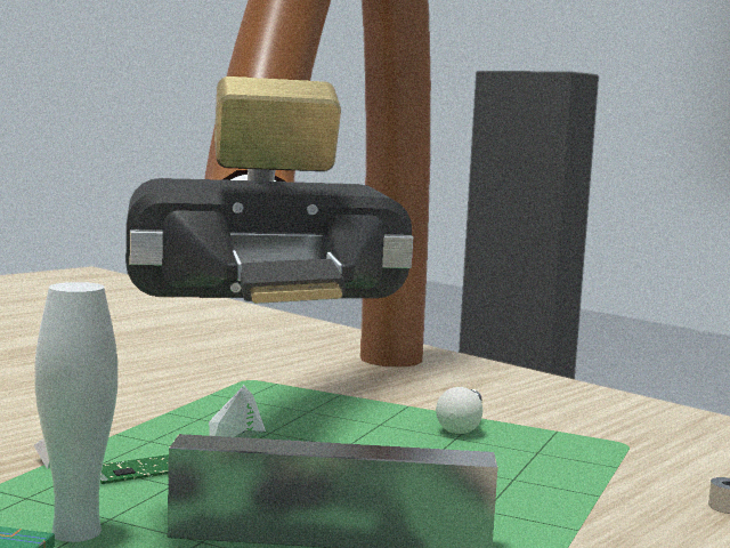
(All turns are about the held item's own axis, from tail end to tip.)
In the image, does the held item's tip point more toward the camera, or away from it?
Toward
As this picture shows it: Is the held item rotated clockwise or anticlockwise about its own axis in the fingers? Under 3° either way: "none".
Anticlockwise
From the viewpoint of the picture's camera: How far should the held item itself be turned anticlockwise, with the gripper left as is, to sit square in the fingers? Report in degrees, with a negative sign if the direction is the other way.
-4
